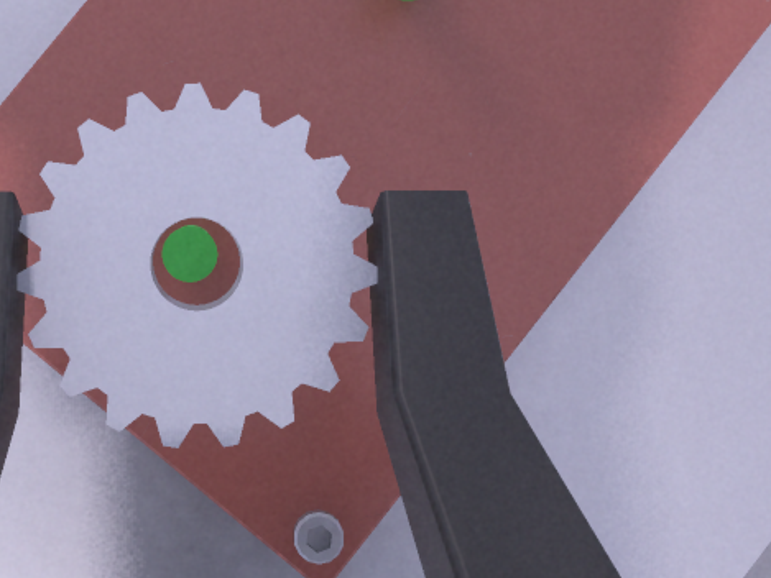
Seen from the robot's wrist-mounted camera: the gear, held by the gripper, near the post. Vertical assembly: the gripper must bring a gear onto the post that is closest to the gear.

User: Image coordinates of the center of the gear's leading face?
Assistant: (196, 261)
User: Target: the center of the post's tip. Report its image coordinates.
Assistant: (189, 254)
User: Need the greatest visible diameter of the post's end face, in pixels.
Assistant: 56
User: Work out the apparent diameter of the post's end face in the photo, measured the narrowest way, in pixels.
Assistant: 55
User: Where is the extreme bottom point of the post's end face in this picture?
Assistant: (189, 282)
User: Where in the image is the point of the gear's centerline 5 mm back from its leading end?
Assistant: (196, 262)
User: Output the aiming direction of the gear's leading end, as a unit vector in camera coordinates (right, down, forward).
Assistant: [0.01, 0.09, 1.00]
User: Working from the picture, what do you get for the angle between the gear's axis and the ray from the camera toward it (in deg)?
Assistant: 2
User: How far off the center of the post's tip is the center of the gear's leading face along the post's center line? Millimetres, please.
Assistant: Hard to tell from nearly end-on: about 11 to 26 mm. A side view would settle it.
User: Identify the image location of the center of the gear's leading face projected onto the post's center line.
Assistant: (188, 260)
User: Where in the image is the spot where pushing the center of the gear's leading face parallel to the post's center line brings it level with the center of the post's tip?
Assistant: (196, 254)
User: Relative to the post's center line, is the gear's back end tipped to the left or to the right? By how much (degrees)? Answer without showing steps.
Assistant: 0°
